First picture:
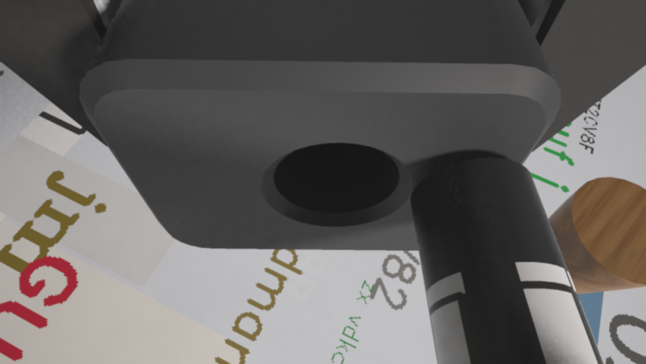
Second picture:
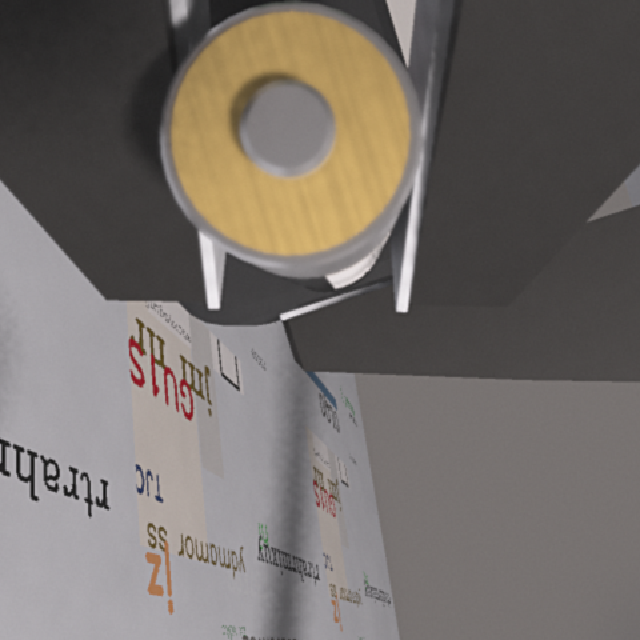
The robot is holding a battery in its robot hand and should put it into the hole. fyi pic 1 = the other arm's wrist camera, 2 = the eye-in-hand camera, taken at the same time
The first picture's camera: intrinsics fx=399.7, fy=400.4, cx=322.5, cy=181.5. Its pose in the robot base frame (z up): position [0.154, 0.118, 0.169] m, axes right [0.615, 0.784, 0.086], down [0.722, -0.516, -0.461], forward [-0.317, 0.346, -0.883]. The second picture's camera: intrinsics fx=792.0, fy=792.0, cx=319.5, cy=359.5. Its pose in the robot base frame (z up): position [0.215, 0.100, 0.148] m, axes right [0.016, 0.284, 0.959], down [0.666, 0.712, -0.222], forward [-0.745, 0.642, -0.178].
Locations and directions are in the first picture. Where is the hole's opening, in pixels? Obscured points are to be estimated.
(336, 191)
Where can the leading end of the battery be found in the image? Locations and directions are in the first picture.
(468, 190)
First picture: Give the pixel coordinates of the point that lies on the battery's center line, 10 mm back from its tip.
(497, 299)
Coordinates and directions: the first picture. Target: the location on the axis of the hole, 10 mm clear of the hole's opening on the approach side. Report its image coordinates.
(338, 294)
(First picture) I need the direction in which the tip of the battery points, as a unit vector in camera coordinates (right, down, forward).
[-0.02, -0.82, 0.57]
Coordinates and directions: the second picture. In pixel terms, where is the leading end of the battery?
(326, 237)
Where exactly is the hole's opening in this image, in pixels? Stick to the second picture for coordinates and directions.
(272, 124)
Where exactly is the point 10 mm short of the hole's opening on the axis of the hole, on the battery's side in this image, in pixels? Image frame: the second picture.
(258, 93)
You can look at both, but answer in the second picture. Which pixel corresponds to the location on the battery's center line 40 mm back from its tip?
(296, 154)
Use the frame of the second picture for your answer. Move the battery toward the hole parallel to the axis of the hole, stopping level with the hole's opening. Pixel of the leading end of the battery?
(326, 237)
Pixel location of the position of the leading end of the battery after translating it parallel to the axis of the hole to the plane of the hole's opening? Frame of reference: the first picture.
(466, 182)
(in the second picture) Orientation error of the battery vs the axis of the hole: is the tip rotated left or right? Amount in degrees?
Left, 1°
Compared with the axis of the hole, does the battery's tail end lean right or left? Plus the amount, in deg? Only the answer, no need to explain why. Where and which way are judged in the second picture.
Right, 1°
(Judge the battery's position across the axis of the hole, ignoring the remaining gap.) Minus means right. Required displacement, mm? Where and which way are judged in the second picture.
5 mm
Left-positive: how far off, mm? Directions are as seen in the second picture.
-5 mm
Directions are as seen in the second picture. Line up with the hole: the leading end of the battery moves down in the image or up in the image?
Up
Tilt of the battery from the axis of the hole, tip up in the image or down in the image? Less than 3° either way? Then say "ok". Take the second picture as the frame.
ok
